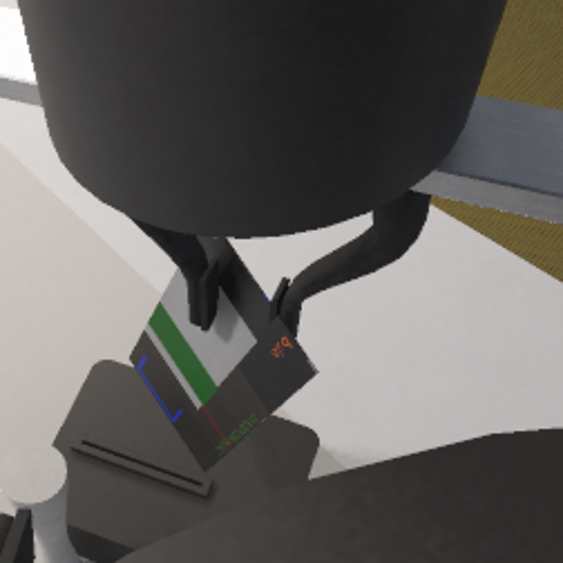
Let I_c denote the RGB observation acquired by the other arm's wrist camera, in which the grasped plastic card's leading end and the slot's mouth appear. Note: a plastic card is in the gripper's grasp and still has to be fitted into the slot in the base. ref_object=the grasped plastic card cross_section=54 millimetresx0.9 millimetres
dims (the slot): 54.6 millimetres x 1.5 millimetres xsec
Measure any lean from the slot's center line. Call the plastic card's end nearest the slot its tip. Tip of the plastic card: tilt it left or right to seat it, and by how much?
Right by 15.7°
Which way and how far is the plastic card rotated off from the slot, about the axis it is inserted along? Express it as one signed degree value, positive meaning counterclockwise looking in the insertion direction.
-32.6°
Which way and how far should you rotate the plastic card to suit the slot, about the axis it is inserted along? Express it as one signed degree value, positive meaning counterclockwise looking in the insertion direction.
+32.6°
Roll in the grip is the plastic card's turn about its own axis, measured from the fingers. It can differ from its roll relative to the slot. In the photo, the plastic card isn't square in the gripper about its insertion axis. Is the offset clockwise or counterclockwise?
Clockwise
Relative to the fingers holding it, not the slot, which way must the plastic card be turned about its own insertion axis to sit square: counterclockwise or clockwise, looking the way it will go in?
Counterclockwise
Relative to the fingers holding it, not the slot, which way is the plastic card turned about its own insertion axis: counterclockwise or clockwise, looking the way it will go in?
Clockwise
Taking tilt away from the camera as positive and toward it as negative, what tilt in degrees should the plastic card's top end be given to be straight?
+6.7°
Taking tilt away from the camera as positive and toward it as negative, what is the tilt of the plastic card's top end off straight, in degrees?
-6.7°
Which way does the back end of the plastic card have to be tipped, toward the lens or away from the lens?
Away from the lens
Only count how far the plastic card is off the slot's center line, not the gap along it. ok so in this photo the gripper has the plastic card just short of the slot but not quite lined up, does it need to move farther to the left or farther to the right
farther to the left
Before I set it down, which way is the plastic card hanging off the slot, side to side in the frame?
Right
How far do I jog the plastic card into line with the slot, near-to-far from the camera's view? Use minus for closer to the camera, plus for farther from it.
-7.1 mm
